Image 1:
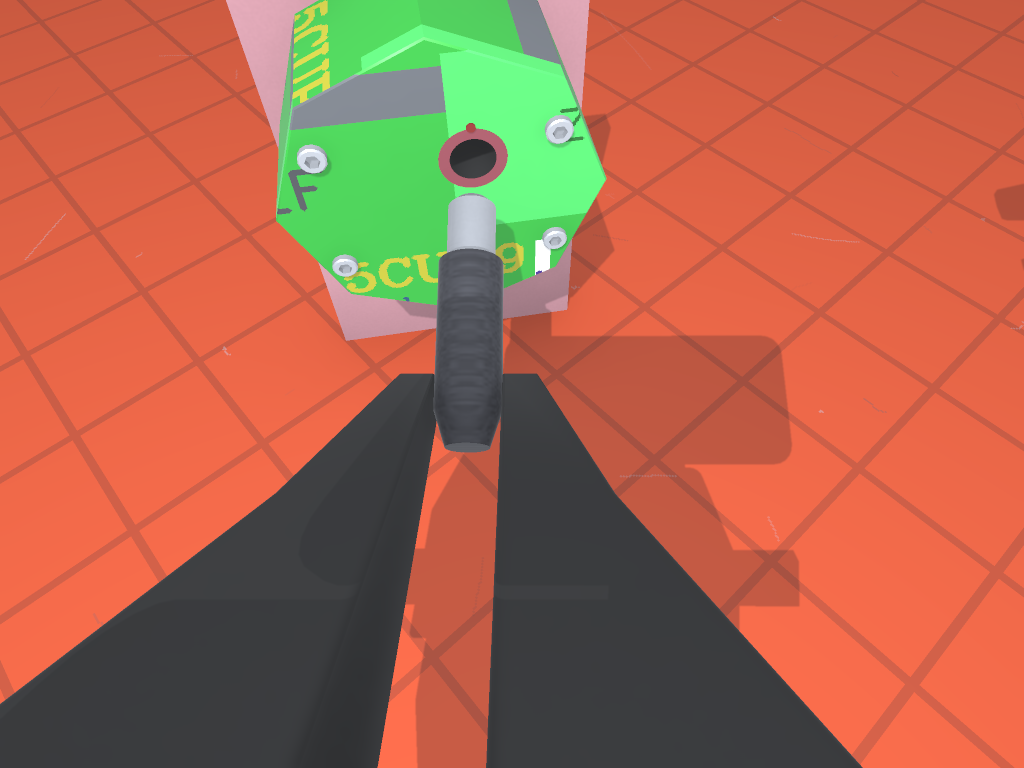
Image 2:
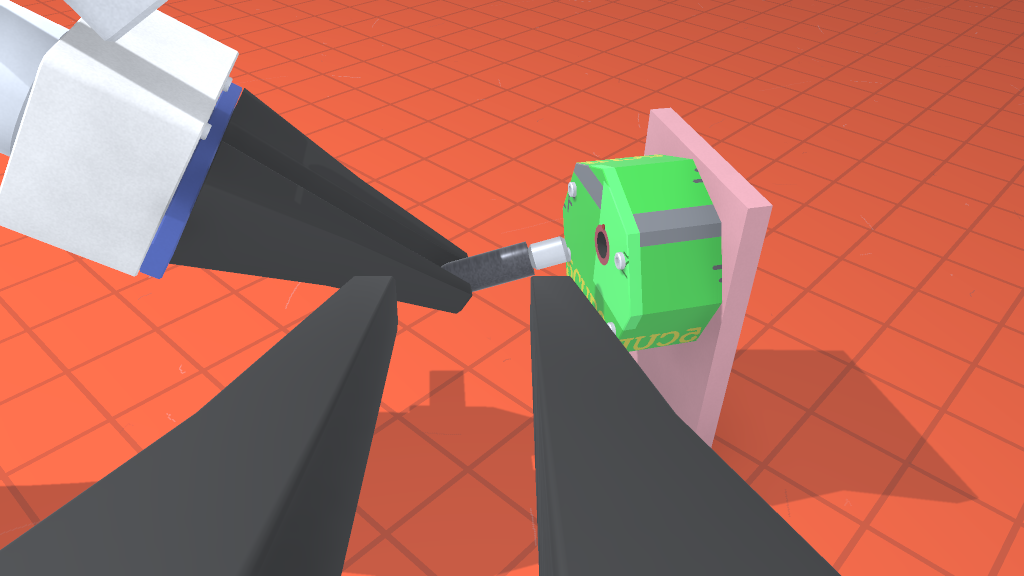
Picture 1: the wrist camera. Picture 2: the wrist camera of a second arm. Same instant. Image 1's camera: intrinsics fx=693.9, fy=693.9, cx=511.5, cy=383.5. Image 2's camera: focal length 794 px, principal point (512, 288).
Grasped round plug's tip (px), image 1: (472, 202)
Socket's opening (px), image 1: (473, 159)
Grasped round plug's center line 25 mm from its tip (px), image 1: (470, 315)
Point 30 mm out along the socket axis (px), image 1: (494, 259)
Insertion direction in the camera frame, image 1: [-0.16, -0.81, 0.56]
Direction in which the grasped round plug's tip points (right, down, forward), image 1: [0.00, -0.95, 0.30]
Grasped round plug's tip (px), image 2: (567, 247)
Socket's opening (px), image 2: (602, 245)
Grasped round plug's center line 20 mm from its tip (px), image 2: (514, 262)
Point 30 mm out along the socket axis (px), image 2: (522, 255)
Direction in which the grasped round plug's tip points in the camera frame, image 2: [0.96, -0.26, -0.08]
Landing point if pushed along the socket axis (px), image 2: (600, 243)
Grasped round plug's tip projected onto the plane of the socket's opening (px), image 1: (464, 162)

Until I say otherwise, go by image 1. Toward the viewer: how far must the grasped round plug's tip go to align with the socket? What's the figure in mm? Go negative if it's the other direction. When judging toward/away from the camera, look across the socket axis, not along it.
0.5

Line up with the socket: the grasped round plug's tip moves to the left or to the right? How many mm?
2.0 mm right

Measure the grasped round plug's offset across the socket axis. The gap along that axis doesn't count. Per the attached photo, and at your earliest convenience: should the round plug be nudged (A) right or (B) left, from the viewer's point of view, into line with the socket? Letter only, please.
A

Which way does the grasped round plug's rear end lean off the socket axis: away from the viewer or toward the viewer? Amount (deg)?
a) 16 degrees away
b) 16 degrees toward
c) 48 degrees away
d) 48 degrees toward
a

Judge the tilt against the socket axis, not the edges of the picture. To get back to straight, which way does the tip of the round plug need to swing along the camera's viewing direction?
Away from the camera

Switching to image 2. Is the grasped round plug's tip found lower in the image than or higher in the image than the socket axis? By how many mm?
0.5 mm higher

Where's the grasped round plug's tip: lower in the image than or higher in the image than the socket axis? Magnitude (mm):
0.5 mm higher
